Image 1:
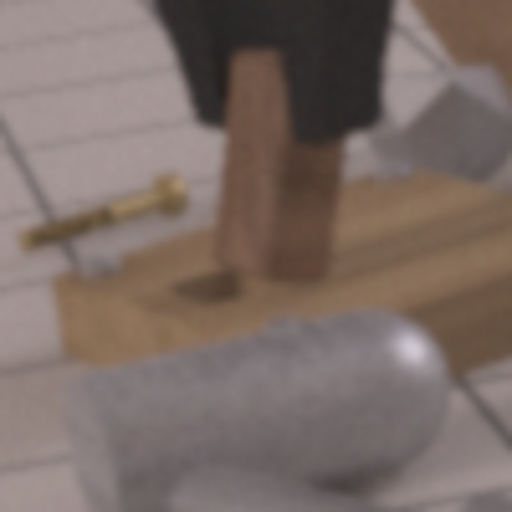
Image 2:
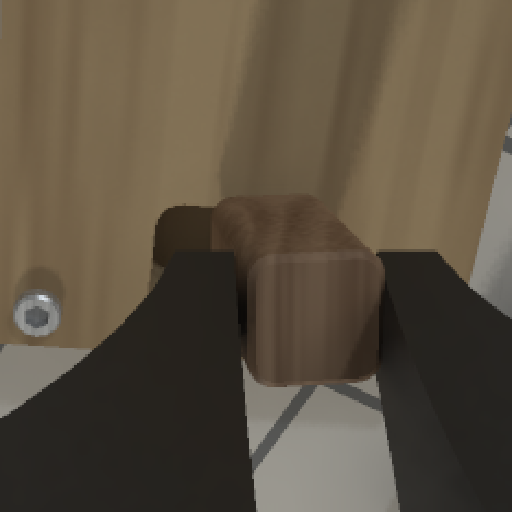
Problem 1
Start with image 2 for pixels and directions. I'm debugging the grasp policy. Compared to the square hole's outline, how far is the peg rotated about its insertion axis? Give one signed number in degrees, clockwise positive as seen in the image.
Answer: -6°

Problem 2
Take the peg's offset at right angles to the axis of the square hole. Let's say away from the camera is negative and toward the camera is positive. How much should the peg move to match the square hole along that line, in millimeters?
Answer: -2.1 mm

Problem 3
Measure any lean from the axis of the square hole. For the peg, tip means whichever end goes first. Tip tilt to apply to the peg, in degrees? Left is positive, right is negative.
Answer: -7°

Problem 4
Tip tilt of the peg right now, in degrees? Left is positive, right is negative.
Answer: +7°

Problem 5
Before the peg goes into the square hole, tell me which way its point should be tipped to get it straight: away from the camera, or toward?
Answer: Toward

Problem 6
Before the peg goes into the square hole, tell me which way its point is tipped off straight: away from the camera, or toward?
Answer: Away

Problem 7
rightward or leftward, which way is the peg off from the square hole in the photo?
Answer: rightward

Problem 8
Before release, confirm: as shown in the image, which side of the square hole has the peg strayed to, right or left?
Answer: Right
